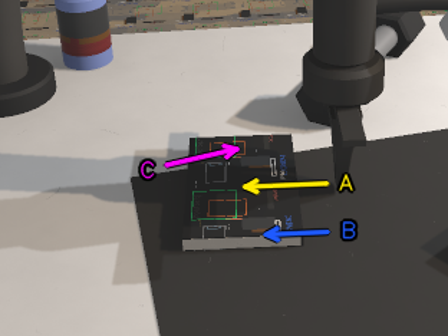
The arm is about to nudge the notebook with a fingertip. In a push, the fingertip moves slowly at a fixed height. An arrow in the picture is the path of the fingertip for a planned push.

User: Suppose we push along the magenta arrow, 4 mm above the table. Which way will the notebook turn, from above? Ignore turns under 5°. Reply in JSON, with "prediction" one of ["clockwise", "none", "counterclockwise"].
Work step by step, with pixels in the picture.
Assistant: The push goes from [166, 164] to [236, 149].
In the picture, it goes mostly right.
The center of mass is at [242, 187].
The push's line passes above the center of mass.
Pushing right, above the center of mass, turns it clockwise.
Answer: {"prediction": "clockwise"}
